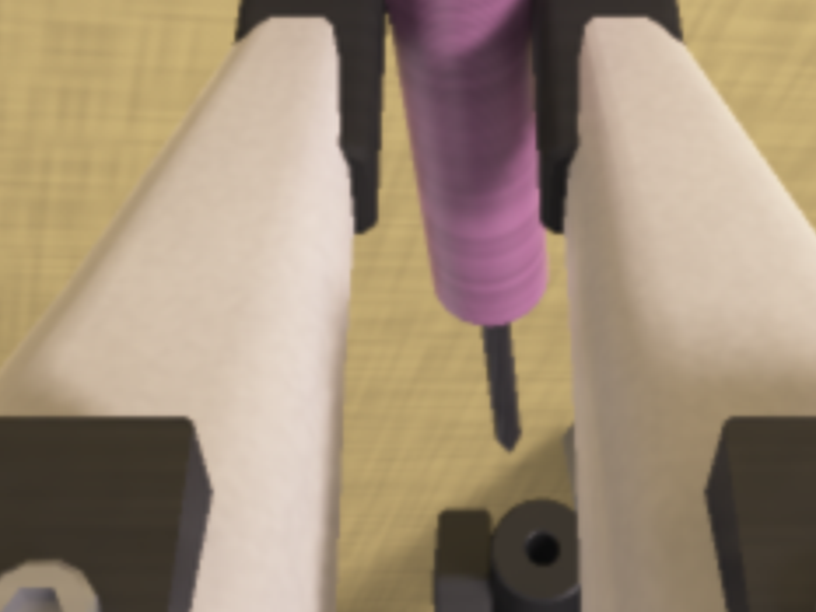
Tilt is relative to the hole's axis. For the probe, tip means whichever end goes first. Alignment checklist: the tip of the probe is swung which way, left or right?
right
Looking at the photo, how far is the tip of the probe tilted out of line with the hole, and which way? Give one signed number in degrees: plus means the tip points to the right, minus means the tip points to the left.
3°
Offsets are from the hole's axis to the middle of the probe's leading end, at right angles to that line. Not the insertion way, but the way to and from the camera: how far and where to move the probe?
1 mm closer to the camera
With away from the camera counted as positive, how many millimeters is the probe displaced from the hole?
1 mm
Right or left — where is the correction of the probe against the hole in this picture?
Right
